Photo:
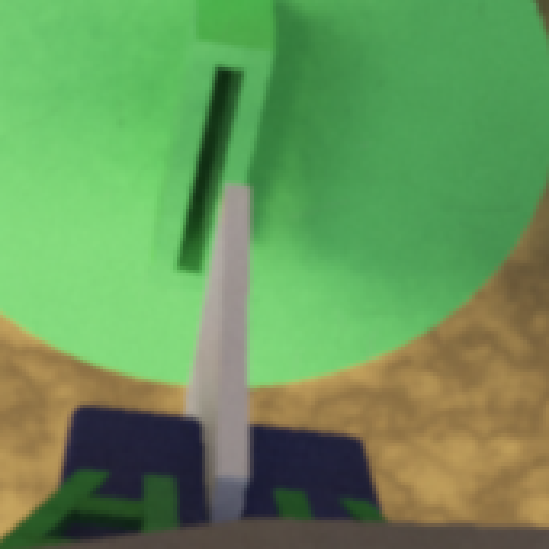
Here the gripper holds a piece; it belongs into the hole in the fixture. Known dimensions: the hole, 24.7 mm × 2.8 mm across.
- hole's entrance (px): [208, 174]
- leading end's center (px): [216, 294]
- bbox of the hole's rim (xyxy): [174, 65, 245, 274]
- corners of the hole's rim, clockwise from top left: [215, 65], [245, 70], [201, 274], [174, 270]
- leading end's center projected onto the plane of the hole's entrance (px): [221, 173]

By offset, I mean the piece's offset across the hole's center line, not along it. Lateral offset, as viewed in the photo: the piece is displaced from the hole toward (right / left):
Right

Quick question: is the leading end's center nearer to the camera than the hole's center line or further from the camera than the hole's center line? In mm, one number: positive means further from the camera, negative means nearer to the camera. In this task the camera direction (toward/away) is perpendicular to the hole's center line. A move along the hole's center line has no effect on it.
-0.2

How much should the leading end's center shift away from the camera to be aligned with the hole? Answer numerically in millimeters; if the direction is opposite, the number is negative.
+0.2
